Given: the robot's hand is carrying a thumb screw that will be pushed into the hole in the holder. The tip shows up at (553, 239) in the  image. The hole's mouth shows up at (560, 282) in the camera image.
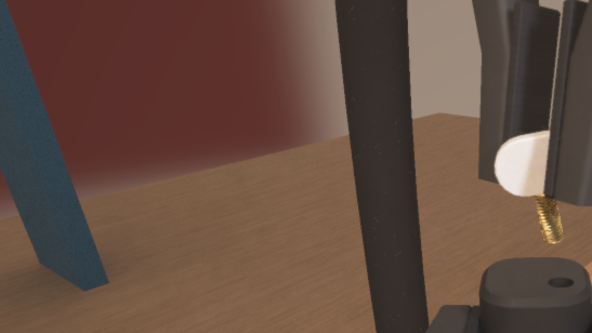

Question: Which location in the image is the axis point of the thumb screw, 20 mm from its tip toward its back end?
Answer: (533, 141)
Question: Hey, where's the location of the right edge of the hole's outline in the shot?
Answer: (573, 282)
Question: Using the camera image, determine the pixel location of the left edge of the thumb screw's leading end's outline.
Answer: (543, 240)
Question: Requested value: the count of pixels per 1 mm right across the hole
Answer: 5.1
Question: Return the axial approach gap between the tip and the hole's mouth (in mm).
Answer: 8.4 mm
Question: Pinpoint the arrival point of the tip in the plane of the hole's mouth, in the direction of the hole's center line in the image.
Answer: (554, 279)
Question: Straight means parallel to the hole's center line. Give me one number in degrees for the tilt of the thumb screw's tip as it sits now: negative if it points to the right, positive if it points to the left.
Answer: -10°
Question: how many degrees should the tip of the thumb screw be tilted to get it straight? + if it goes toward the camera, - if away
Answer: +9°
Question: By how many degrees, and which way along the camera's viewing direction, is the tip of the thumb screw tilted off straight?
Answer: 9° away from the camera
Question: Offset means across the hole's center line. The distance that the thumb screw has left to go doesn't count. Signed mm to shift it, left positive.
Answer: -1.4 mm
